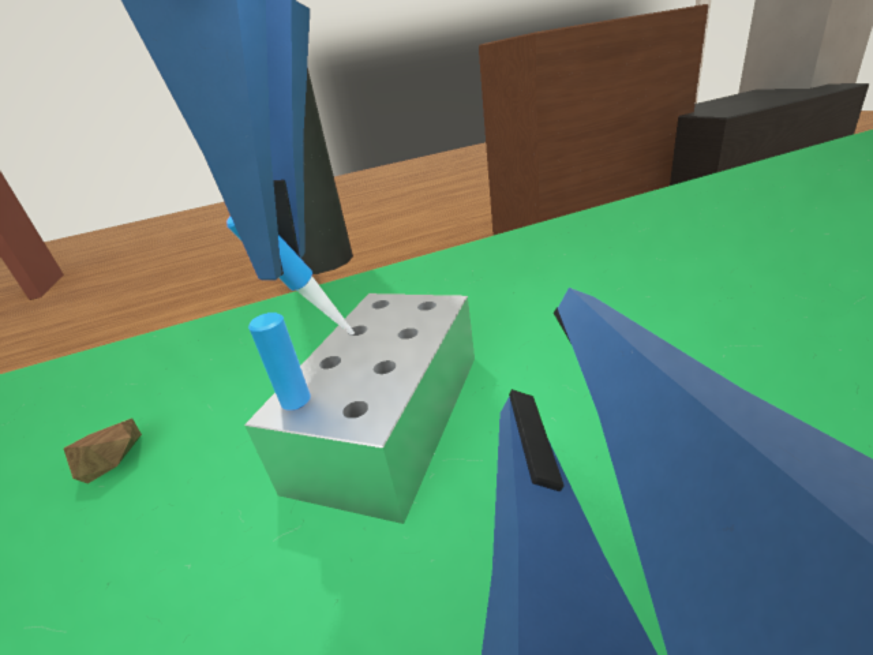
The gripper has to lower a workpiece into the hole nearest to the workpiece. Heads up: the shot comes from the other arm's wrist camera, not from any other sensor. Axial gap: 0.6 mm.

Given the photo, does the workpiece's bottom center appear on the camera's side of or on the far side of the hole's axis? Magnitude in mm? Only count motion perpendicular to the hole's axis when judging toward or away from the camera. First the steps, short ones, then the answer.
Bottom at (352, 333), hole at (357, 330)
Gap along the axis ≈ 0.6 mm
Pushed straight in, it lands at (352, 334)
Its miss has a component of 2.3 px towards the camera
Scale that way ≈ 0.93 px/mm
Offset = 2.3 / 0.93 = 2.5 mm
So: Camera's side, 2.5 mm
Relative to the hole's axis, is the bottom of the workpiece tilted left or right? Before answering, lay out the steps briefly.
Bottom at (352, 333)
50 mm back along its center line: (286, 265)
If it were straight, that would be at (327, 240)
The difference has a component of 45.0 px left
At about 2.29 px/mm, that's 45.0 / 2.29 = 19.7 mm
Its rear end leans asin(19.7 / 50) = 23° that way, so its bottom points right
So: Right
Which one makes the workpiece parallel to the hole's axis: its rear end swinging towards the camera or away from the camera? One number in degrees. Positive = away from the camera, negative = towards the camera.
9
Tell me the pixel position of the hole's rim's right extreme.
(367, 328)
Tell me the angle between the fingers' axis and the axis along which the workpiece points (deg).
31°
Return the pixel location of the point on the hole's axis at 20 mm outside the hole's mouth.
(348, 296)
